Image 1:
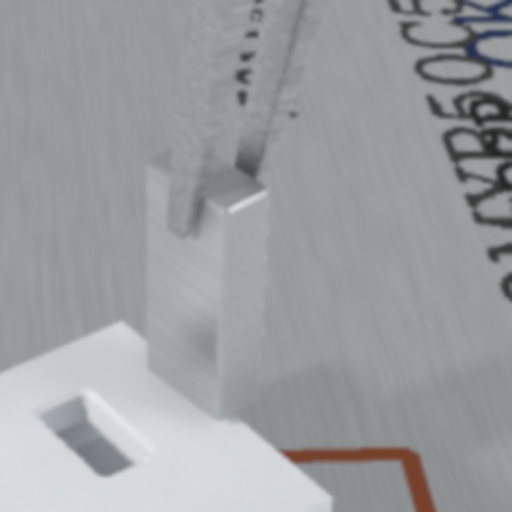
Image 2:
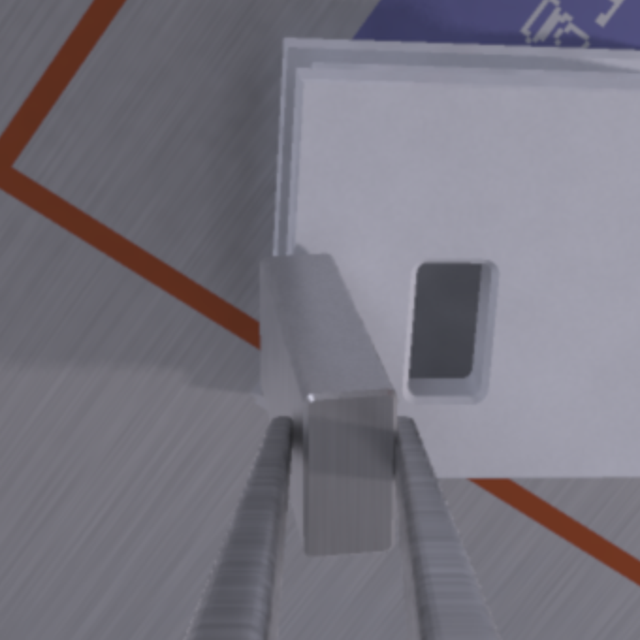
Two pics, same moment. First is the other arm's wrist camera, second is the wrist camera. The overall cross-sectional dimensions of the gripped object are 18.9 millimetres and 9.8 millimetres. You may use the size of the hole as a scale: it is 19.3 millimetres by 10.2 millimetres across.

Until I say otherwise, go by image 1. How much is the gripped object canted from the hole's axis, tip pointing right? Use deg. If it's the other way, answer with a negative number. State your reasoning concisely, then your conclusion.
Tip at [201, 383]
30 mm back along its center line: [205, 240]
If it were straight, that would be at [211, 237]
The difference has a component of 6.0 px left
At about 6.34 px/mm, that's 6.0 / 6.34 = 0.9 mm
Its back end leans asin(0.9 / 30) = 2° that way, so its tip points right
Answer: +2
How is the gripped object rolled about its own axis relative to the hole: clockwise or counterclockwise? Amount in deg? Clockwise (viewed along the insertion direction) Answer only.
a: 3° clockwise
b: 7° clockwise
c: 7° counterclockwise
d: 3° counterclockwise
d
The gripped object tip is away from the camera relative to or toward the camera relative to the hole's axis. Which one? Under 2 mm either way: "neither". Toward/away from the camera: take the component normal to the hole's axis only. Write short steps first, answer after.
Image 1: tip at [201, 383], hole at [94, 431]
Image 2: tip at [297, 321], hole at [450, 332]
Let g be the gap along the axis, d the offset away from image 1's camera, and s the offset to the right in image 1
s ≈ 17.5 mm
In image 1 it looks 8.4 mm out along the axis: 0.75 g + 0.66 d - 0.03 s = 8.4
In image 2 it looks -17.4 mm across the axis (right is positive): -0.92 d - 0.38 s = -17.4
Solving: g = 1.6 mm, d = 11.7 mm
Answer: Away
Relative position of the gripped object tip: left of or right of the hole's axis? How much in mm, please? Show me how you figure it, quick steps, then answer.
Tip at [201, 383], hole at [94, 431]
Gap along the axis ≈ 1.7 mm
Pushed straight in, it lands at [201, 391]
Its miss has a component of 105.3 px right
Scale that way ≈ 6.0 px/mm
Offset = 105.3 / 6.0 = 17.6 mm
Answer: 17.6 mm right
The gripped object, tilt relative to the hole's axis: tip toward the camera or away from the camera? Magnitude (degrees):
2° away
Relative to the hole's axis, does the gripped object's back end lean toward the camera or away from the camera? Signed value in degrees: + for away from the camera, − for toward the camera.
-2
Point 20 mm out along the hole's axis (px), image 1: [96, 335]
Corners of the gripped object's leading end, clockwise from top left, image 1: [147, 368], [186, 346], [257, 399], [218, 422]
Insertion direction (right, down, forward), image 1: [0.00, 0.79, 0.61]
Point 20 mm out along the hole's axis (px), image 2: [481, 396]
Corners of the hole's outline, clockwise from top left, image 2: [418, 264], [494, 265], [481, 399], [407, 398]
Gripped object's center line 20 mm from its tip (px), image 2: [319, 385]
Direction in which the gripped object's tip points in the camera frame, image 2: [-0.16, -0.28, 0.95]
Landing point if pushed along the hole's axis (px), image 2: [295, 316]
